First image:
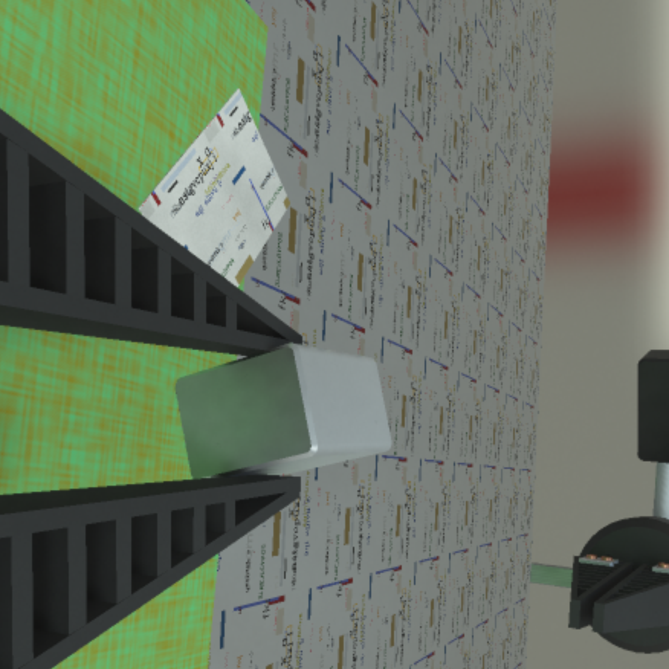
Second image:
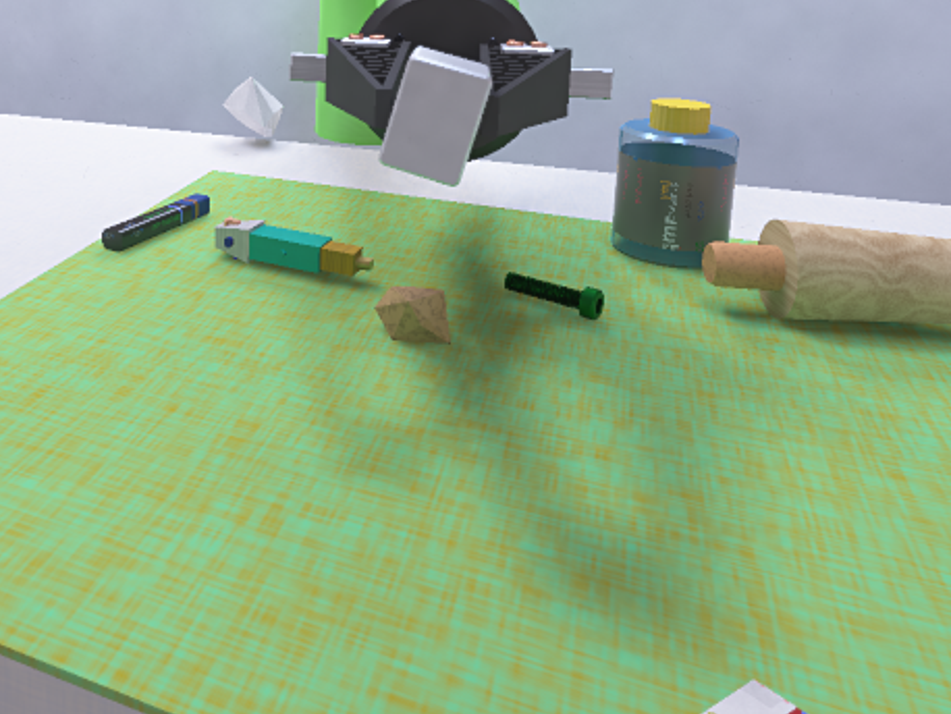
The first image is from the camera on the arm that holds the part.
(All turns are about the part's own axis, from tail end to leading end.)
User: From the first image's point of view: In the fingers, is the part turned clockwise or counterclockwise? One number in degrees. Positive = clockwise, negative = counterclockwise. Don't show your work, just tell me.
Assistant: -14

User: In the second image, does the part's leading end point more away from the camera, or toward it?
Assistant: Toward
